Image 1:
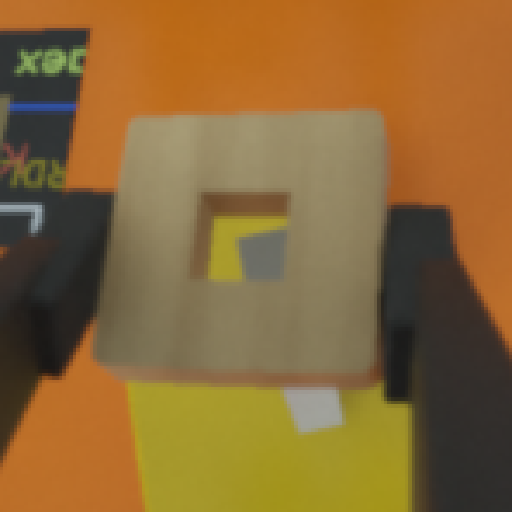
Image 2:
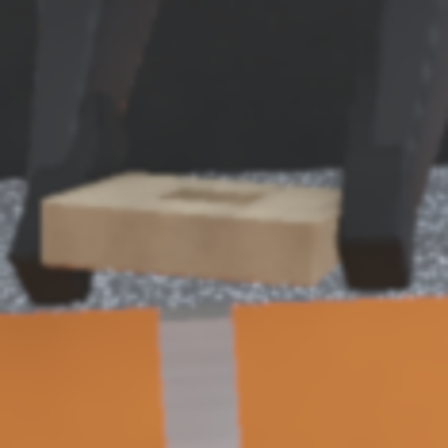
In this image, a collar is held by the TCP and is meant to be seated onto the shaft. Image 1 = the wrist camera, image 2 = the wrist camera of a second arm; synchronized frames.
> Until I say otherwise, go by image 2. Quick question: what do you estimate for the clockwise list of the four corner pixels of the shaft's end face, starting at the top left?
(159, 307), (230, 303), (232, 318), (157, 322)
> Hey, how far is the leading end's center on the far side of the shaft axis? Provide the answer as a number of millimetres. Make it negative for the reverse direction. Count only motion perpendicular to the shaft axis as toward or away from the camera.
1.8
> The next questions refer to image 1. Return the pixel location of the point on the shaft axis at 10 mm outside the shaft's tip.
(264, 221)
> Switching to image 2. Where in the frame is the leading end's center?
(210, 254)
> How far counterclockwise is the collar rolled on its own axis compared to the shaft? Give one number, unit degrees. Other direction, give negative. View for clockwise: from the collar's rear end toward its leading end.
-16
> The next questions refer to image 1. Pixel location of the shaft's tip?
(275, 261)
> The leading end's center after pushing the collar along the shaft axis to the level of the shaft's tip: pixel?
(260, 279)
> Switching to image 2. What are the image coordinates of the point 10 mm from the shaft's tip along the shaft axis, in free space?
(189, 216)
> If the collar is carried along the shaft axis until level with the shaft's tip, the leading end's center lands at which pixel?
(214, 308)
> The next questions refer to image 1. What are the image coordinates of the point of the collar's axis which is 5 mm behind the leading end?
(242, 239)
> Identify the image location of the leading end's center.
(253, 258)
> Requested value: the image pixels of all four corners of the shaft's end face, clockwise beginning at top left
(235, 237), (301, 223), (315, 284), (247, 299)
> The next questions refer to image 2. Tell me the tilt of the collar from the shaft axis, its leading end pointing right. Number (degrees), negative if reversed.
-5
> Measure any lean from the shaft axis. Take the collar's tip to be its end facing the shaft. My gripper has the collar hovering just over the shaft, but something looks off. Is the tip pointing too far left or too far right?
Too far left.
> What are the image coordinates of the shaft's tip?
(195, 312)
